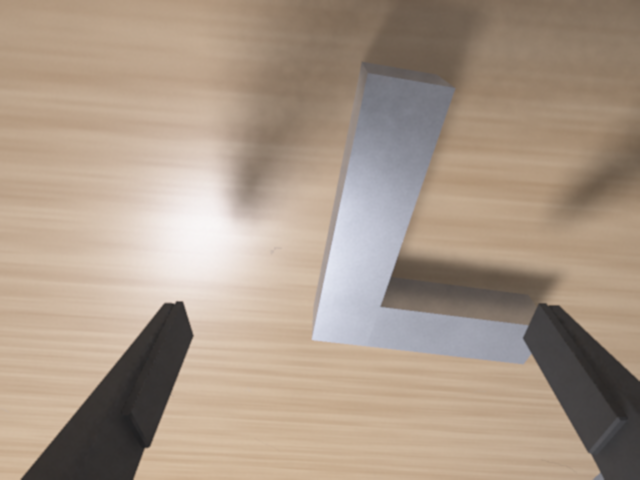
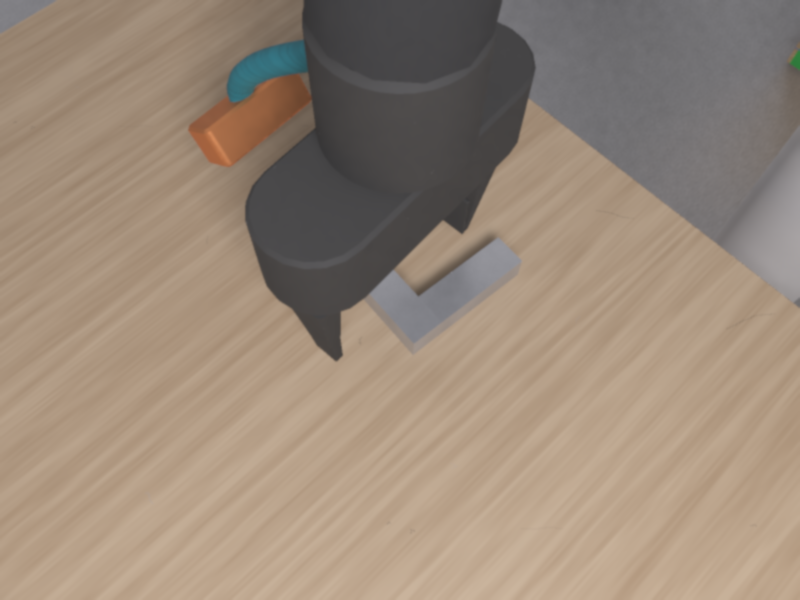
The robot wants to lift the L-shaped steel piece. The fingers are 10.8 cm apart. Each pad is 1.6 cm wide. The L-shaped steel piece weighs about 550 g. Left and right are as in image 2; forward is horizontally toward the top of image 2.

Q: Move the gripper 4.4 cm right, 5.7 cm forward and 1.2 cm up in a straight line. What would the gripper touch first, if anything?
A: Nothing
